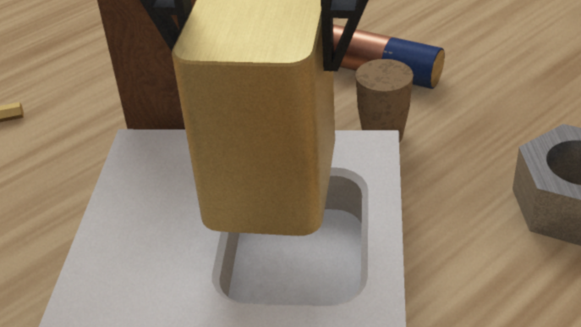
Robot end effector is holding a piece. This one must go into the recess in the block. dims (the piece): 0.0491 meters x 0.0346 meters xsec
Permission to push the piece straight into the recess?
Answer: No. Roll the piece 3° counterclockwise, as seen from its rear end. Move the piece 5 mm right and 5 mm towards the camera. Then push it straight in.
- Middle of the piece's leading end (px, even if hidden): [271, 177]
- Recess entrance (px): [293, 229]
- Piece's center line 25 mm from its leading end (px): [265, 109]
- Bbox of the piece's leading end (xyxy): [200, 126, 335, 237]
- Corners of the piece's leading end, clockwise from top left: [233, 126], [335, 130], [318, 237], [200, 230]
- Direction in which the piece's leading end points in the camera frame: [0.07, 0.77, 0.63]
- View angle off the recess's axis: 45°
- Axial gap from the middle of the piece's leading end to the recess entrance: 18 mm
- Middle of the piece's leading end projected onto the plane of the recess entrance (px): [276, 221]
